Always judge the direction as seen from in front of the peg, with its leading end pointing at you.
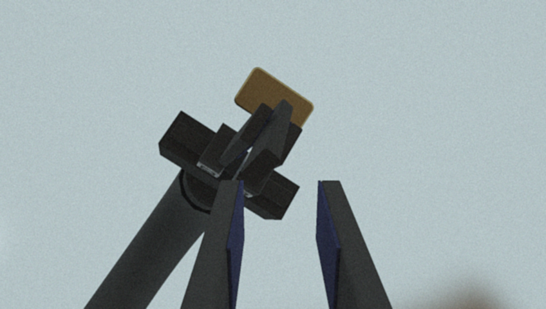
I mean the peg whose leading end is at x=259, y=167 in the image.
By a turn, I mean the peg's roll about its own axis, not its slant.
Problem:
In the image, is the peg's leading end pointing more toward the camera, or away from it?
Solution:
toward
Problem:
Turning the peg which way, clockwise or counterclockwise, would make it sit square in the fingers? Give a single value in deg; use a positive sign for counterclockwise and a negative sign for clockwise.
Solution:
7
